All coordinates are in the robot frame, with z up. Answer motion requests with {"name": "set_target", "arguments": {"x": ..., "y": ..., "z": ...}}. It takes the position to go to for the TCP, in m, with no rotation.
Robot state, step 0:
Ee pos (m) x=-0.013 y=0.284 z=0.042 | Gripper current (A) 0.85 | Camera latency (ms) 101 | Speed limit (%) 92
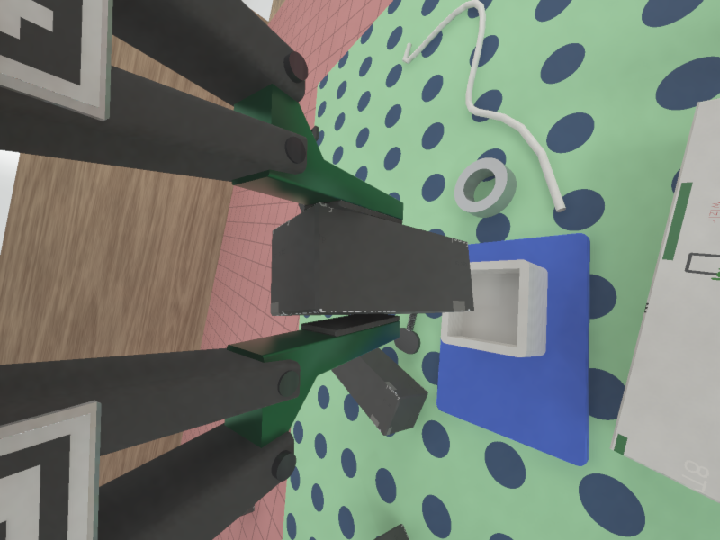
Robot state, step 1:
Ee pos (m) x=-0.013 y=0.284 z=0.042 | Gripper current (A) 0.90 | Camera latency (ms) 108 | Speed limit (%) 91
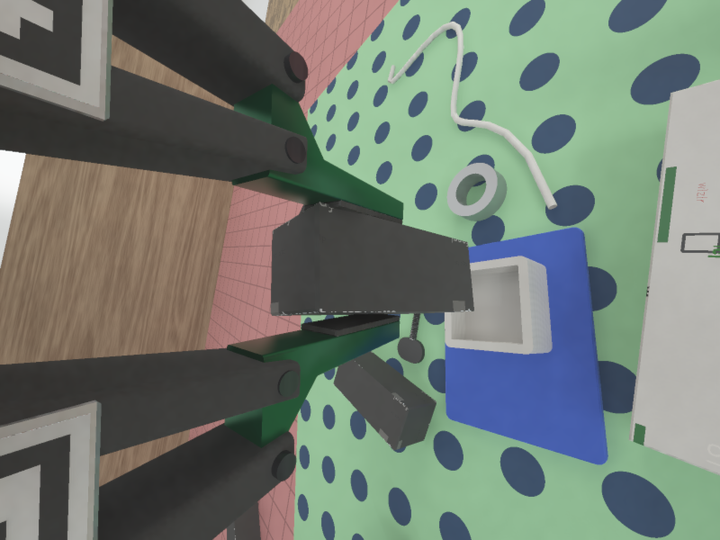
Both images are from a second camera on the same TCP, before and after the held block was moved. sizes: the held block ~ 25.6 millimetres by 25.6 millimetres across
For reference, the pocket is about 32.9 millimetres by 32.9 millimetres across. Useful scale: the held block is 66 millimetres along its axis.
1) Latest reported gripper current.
0.90 A

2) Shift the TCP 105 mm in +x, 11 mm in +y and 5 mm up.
{"name": "set_target", "arguments": {"x": 0.092, "y": 0.295, "z": 0.047}}
